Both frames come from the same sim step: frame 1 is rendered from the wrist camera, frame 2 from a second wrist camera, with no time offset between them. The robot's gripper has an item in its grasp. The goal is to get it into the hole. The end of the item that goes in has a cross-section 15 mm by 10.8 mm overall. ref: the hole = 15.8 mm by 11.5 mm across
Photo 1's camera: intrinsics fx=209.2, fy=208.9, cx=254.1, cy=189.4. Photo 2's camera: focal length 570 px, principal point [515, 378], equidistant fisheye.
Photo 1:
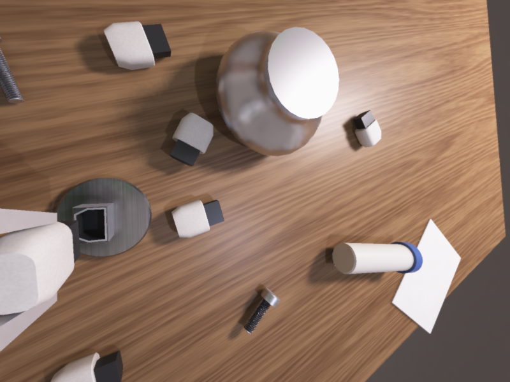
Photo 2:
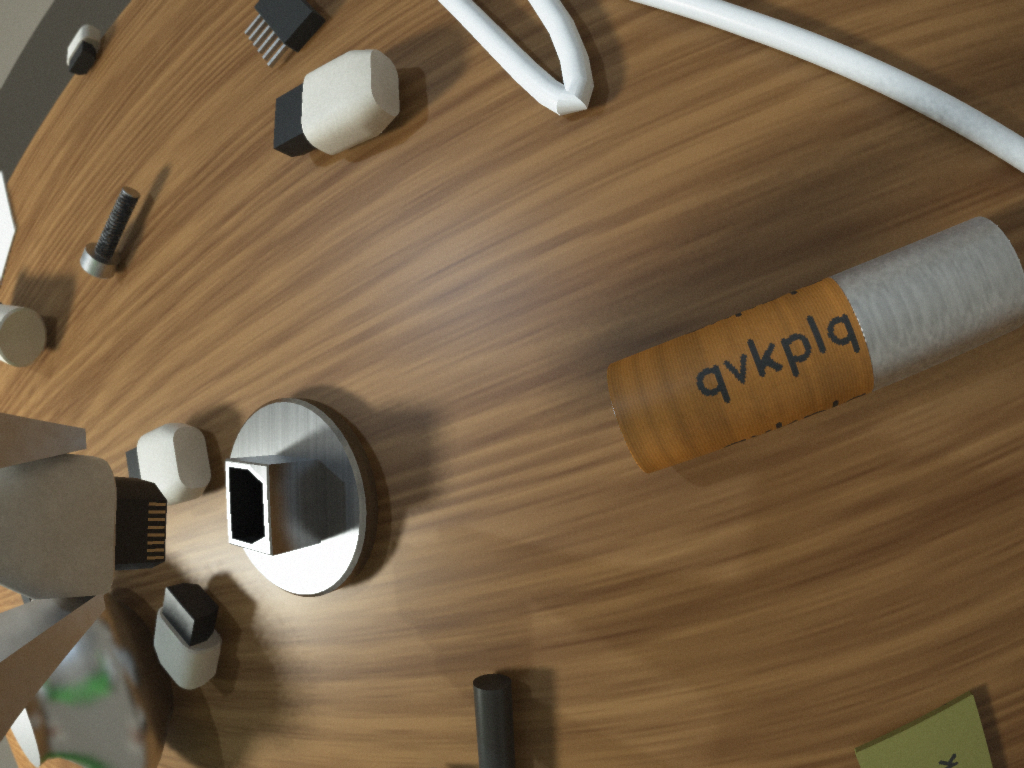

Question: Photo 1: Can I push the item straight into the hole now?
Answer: Not yet. Tilt the item's back end 7° toward the top of the picture, pivoting on its tip. Move the item 3 mm right. Then guide it straight in.

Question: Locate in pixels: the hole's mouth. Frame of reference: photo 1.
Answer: [90, 225]

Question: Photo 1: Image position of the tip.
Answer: [62, 239]

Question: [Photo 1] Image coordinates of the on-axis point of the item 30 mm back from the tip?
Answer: [10, 283]

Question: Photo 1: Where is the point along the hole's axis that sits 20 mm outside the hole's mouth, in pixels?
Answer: [76, 234]

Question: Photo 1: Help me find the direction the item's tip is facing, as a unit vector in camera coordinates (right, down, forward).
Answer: [-0.38, -0.17, 0.91]

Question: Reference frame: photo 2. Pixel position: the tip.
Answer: [150, 524]

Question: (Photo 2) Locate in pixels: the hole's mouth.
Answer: [246, 506]

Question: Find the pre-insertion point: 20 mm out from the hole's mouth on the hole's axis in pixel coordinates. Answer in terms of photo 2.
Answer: [166, 518]

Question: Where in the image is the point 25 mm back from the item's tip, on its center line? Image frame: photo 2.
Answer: [21, 523]

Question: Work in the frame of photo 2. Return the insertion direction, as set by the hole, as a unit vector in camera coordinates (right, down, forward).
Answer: [0.40, 0.04, 0.91]

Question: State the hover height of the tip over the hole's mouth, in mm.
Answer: 25 mm

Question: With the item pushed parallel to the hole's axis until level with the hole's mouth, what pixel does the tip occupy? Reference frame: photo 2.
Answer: [255, 508]

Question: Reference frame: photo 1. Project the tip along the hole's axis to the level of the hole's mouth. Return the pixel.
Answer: [83, 225]
